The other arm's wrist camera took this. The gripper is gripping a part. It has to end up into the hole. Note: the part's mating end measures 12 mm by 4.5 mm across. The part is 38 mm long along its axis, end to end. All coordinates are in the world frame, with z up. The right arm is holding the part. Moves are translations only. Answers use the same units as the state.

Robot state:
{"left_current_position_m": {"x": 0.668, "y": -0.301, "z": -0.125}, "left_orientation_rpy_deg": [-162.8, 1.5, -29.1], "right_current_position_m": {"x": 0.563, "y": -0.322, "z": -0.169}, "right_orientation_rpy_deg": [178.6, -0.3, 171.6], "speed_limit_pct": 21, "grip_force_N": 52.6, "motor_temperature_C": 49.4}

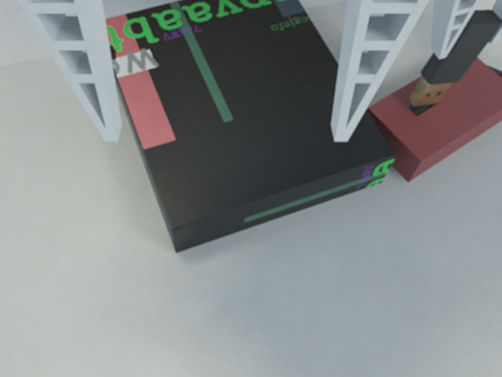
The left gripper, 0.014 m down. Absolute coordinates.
{"x": 0.668, "y": -0.301, "z": -0.139}
